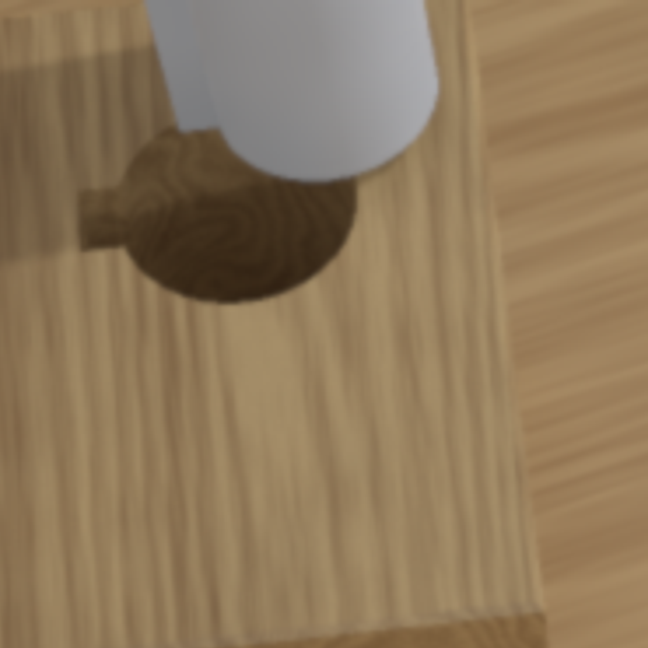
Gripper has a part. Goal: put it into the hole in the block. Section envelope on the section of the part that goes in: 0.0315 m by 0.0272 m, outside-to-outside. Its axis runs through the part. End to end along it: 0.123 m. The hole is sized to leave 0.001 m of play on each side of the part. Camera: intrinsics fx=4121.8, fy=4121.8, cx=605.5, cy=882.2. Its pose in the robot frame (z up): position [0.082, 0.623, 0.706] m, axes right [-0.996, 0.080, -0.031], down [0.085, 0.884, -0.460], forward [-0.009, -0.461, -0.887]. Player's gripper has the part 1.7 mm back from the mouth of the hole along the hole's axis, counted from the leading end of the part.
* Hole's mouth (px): (236, 204)
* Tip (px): (326, 93)
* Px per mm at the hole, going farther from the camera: 6.7
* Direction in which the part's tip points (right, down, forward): [0.09, 0.51, 0.85]
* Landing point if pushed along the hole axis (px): (327, 102)
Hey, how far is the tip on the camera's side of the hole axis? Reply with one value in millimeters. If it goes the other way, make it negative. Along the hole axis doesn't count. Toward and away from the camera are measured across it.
-13.0
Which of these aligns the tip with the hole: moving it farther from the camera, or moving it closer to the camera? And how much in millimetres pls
Closer, 13.0 mm
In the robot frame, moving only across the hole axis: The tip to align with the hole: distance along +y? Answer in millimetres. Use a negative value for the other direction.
14.0
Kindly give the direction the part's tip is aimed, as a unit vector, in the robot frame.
[-0.06, 0.06, -1.00]
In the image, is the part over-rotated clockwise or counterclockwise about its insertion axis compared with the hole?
clockwise
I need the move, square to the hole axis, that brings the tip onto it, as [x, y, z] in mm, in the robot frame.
[11.6, 14.0, 0.0]
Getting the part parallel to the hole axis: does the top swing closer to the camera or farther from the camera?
Closer
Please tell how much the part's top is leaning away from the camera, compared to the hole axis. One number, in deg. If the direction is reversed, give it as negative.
4
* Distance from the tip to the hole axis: 18.2 mm
